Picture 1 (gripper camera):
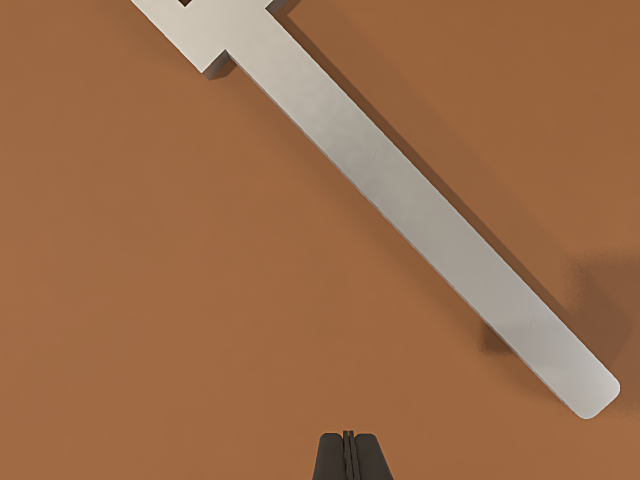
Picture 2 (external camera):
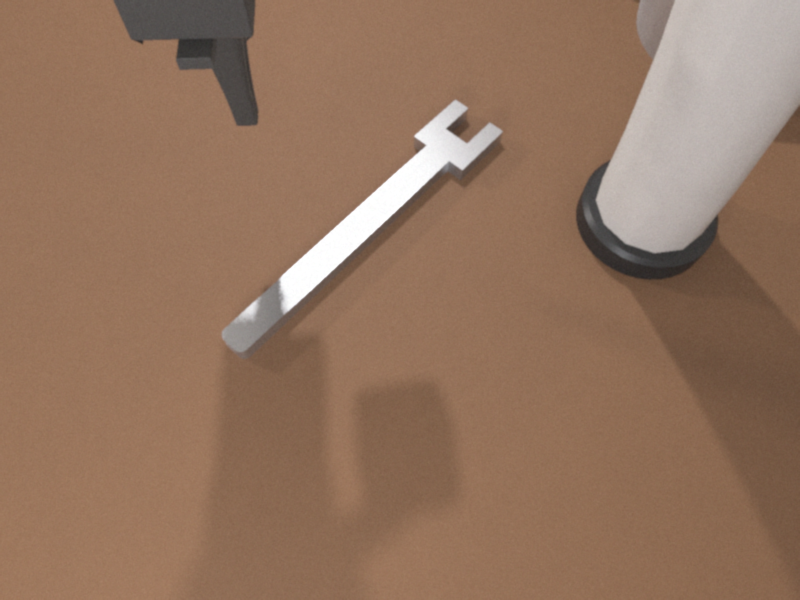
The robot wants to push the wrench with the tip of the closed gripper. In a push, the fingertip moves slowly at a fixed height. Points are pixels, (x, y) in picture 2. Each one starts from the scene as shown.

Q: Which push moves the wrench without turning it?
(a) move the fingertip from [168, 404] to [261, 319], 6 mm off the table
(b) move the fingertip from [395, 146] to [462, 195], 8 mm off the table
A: (a)

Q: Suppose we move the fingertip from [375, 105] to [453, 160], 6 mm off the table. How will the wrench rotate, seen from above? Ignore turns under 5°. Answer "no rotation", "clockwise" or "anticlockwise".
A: clockwise

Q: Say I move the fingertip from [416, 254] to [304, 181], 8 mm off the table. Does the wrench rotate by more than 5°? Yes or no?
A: Yes

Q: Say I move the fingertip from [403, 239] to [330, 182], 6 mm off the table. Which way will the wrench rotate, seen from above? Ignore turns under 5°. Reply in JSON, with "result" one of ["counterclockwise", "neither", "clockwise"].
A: {"result": "clockwise"}

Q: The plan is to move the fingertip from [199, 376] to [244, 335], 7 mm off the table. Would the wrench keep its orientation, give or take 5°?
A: Yes

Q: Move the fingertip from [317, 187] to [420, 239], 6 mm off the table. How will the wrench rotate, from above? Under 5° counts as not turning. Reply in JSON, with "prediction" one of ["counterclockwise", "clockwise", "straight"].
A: {"prediction": "counterclockwise"}

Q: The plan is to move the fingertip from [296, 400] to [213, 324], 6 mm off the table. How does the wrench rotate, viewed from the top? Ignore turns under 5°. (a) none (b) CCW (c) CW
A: c

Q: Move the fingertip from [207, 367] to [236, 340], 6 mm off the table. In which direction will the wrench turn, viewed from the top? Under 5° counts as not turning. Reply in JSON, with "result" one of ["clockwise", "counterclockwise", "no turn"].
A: {"result": "no turn"}

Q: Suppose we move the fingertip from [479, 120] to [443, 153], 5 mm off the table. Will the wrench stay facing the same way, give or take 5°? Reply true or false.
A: true

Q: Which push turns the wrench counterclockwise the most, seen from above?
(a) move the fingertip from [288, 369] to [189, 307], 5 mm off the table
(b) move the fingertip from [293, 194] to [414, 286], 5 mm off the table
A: (b)
